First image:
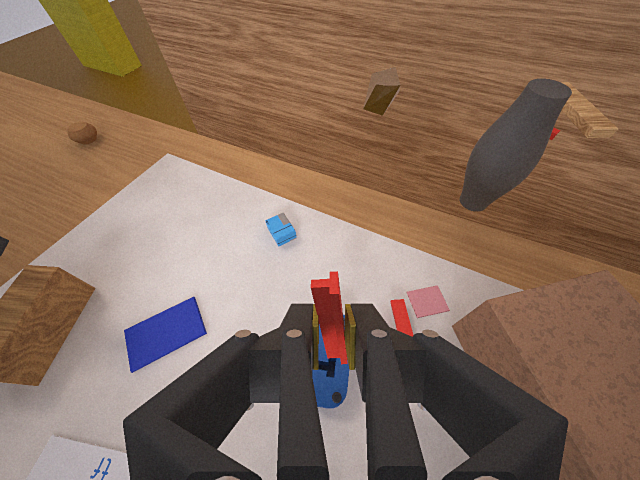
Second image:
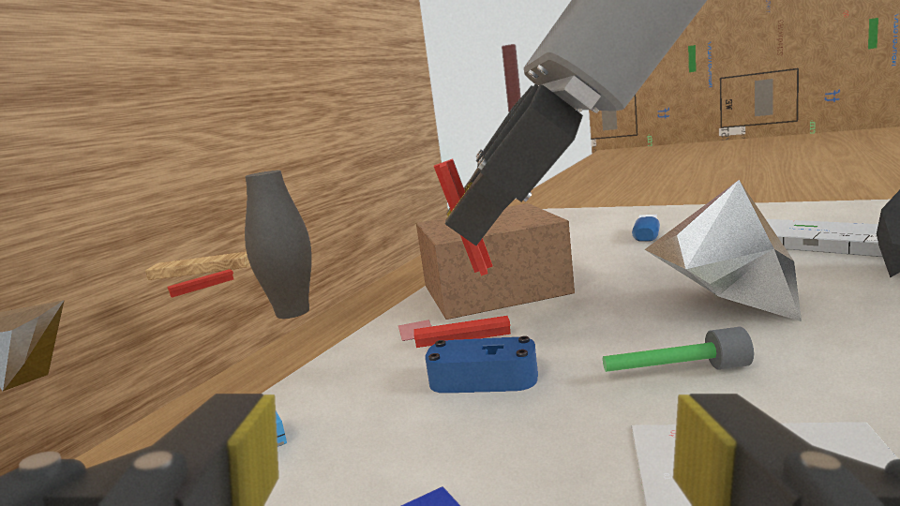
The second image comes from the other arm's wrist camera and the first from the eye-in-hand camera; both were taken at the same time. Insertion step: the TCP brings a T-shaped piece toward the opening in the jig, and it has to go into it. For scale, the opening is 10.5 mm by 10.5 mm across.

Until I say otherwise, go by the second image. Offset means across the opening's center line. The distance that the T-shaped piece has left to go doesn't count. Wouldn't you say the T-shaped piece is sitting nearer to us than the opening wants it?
No
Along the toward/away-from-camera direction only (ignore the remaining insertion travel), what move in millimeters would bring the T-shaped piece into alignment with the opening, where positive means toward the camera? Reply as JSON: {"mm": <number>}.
{"mm": 5.2}
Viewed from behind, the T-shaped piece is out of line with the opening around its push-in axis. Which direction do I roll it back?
Clockwise
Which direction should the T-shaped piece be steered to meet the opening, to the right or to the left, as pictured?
It should be steered to the left.
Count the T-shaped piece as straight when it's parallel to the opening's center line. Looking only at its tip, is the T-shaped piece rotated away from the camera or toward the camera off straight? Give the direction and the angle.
Away from the camera, 6°
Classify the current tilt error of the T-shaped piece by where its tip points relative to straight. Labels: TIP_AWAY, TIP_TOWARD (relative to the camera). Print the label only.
TIP_AWAY
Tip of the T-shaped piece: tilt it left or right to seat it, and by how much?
Left by 13°
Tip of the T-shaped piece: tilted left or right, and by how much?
Right by 13°
